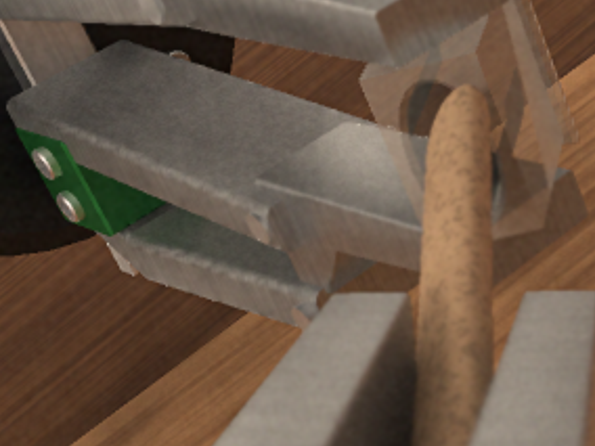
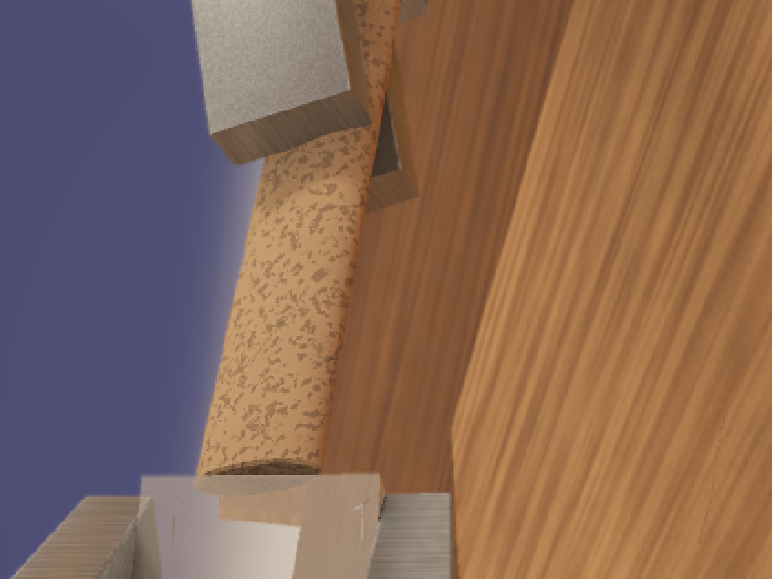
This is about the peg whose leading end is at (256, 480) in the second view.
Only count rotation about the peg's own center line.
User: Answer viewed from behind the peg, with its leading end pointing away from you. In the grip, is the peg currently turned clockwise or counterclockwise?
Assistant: Clockwise

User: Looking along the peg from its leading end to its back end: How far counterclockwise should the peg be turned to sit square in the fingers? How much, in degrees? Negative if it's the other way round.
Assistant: -15

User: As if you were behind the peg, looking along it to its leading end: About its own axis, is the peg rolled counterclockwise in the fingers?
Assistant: No
